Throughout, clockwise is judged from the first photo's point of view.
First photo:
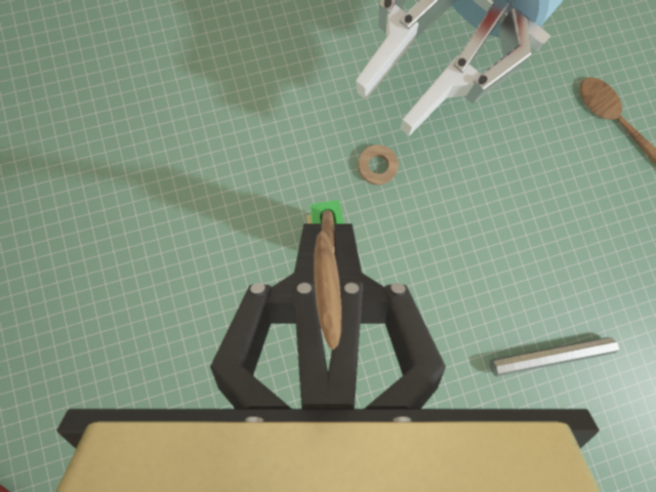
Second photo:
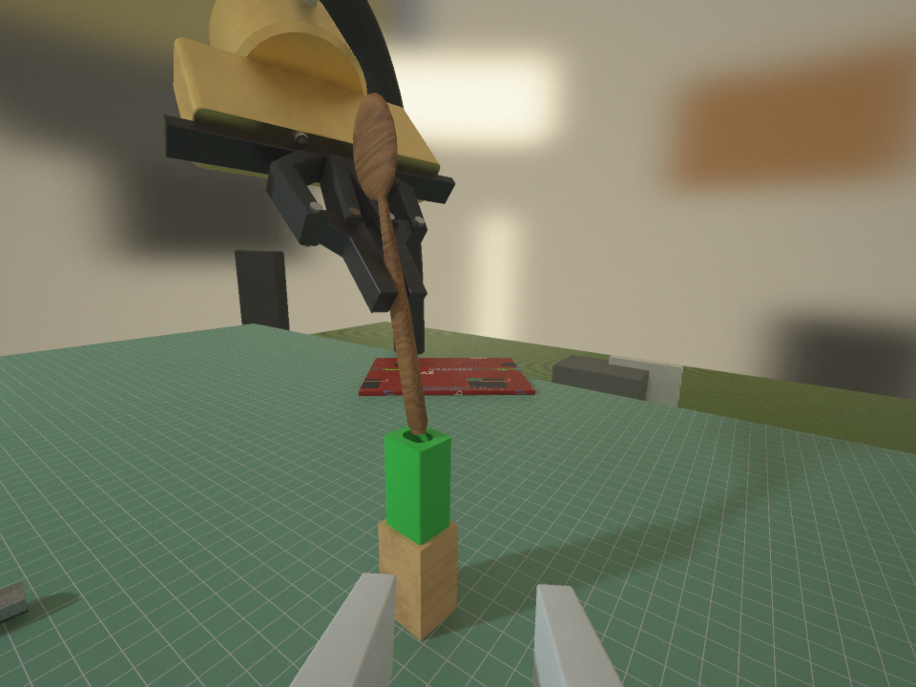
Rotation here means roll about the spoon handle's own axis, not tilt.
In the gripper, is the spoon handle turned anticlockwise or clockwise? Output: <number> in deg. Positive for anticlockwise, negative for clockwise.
7
